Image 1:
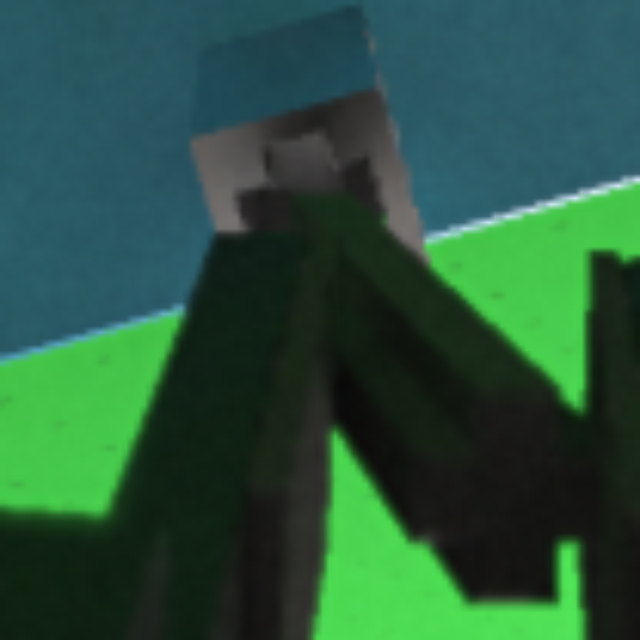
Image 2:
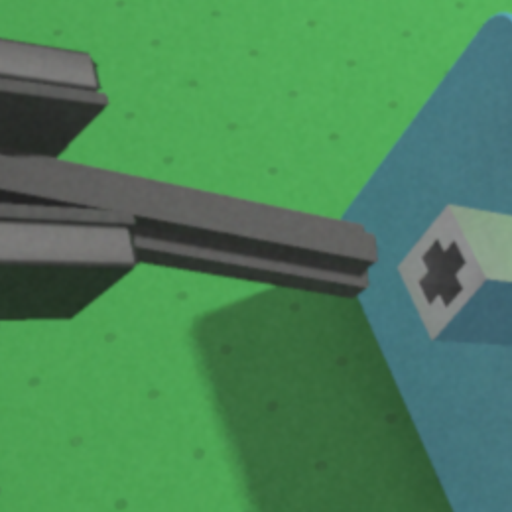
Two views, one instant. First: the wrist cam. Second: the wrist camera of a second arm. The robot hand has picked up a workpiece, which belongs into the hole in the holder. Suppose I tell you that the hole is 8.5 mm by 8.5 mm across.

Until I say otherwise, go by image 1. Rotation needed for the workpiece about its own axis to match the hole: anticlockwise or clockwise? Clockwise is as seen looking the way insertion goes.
anticlockwise

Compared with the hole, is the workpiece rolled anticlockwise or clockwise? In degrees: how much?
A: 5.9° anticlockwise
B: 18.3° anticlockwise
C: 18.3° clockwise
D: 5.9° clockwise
C

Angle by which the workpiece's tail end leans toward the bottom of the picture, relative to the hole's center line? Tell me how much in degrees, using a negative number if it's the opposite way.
-5.6

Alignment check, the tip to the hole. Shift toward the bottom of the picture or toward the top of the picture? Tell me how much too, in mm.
0 mm

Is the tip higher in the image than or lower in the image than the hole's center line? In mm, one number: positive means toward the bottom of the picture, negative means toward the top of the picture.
0

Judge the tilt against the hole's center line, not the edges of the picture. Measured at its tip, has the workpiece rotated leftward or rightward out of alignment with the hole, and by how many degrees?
Leftward, 7.0°

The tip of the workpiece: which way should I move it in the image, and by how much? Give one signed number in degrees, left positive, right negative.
-7.0°
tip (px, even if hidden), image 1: (316,262)
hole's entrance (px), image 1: (311,207)
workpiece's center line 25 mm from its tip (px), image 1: (390,350)
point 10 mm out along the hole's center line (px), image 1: (314,249)
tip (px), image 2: (361,262)
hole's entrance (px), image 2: (440,272)
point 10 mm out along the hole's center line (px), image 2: (377,265)
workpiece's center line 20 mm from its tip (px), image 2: (200,231)
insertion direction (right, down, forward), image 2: [0.70, 0.04, 0.72]
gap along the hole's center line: 13 mm
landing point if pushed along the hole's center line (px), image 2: (440,272)
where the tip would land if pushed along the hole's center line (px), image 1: (311,208)

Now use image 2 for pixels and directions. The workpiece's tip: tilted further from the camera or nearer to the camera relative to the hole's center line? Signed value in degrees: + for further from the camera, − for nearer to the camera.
-8.3

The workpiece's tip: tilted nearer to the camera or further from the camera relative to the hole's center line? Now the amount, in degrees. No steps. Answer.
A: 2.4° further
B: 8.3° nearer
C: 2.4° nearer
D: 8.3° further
B
